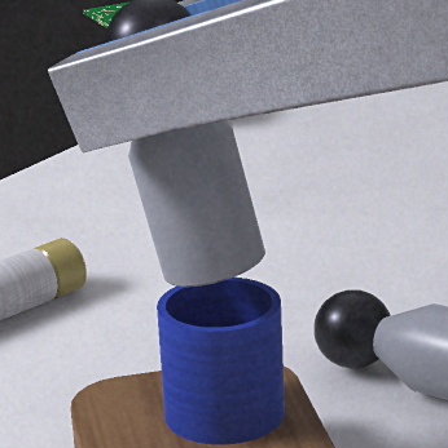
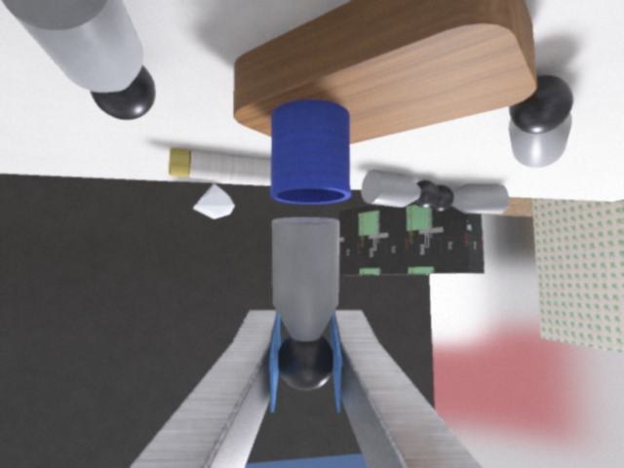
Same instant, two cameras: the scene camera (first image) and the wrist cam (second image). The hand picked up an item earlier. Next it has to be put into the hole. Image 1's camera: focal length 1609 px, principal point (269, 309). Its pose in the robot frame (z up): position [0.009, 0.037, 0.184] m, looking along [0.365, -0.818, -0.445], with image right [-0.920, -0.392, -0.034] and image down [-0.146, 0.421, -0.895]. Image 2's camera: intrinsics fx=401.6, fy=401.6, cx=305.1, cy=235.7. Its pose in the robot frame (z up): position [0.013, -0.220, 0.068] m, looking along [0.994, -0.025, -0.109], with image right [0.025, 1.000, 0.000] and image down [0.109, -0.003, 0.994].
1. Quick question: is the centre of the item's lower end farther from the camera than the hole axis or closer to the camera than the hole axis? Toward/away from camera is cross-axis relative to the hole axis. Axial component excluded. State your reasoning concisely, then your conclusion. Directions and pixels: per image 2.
Image 2: leading end at (305, 219), hole at (310, 196)
Image 1: leading end at (215, 266), hole at (219, 303)
Let g be the gap along the axis, d the offset away from image 2's camera, and s the offset to the right in image 2
s ≈ -1.5 mm
In image 2 it looks 7.3 mm out along the axis: 0.98 g + 0.21 d = 7.3
In image 1 it looks -0.4 mm across the axis (right is positive): -0.89 d - 0.46 s = -0.4
Solving: g = 7.2 mm, d = 1.2 mm
So: Farther
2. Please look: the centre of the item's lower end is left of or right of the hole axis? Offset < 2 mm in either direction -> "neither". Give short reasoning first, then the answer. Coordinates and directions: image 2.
Leading end at (305, 219), hole at (310, 196)
Gap along the axis ≈ 7.2 mm
Pushed straight in, it lands at (305, 197)
Its miss has a component of 4.7 px left
Scale that way ≈ 3.22 px/mm
Offset = 4.7 / 3.22 = 1.5 mm
So: neither
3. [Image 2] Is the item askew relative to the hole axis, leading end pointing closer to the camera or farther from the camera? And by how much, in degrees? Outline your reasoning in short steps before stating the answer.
If it were straight, the item would be seen about 81° from end-on
It's seen about 95° from end-on
Its back end leans 95 - 81 = 14° farther from the camera, so its leading end points closer to the camera
So: 14° closer
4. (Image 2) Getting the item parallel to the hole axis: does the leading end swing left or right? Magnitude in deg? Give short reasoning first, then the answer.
Leading end at (305, 219)
50 mm back along its center line: (305, 372)
If it were straight, that would be at (305, 386)
The difference has a component of 0.6 px left
At about 3.21 px/mm, that's 0.6 / 3.21 = 0.2 mm
Its back end leans asin(0.2 / 50) = 0° that way
So: 0°
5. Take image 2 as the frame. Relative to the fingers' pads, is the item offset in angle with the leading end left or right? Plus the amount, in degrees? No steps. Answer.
0°
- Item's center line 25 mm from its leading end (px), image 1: (182, 148)
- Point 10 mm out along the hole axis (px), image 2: (310, 228)
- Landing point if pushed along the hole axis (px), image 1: (216, 299)
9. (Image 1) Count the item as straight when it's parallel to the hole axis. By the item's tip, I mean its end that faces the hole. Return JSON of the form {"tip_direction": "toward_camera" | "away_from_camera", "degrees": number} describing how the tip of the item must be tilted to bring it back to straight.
{"tip_direction": "away_from_camera", "degrees": 6}
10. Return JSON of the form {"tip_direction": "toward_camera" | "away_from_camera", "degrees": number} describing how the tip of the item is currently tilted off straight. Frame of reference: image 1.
{"tip_direction": "toward_camera", "degrees": 6}
